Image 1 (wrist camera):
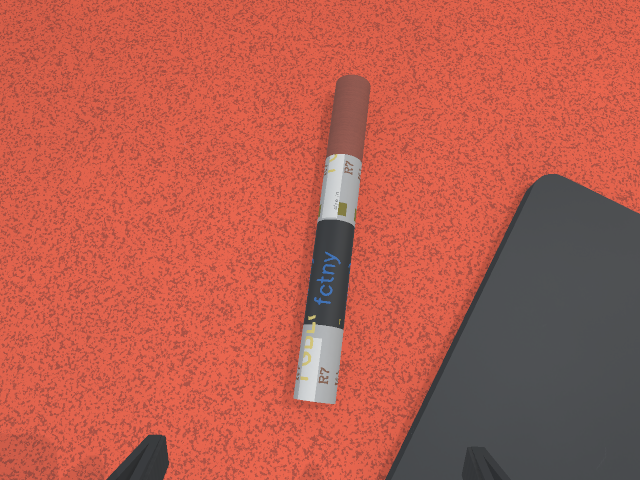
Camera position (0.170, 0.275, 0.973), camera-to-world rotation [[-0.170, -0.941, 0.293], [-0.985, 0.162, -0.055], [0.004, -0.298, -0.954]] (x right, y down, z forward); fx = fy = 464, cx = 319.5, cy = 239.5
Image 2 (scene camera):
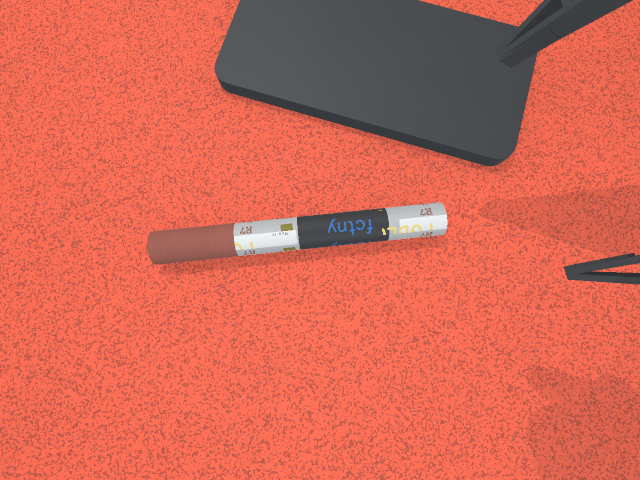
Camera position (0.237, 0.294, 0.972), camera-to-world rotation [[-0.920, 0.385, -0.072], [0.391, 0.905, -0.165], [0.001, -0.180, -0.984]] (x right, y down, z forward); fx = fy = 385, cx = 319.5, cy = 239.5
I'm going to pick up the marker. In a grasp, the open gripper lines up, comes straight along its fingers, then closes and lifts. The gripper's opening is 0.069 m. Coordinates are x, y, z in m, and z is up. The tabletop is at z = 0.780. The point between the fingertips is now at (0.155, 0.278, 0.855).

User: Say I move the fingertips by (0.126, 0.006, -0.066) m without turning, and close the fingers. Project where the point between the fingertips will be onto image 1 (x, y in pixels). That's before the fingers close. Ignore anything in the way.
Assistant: (256, 132)

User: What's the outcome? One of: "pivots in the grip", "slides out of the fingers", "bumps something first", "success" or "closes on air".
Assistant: bumps something first

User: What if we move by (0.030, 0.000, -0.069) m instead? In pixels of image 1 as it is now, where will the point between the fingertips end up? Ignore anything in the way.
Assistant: (303, 347)

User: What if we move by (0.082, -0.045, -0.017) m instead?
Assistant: (409, 149)

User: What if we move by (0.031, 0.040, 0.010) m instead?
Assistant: (118, 349)
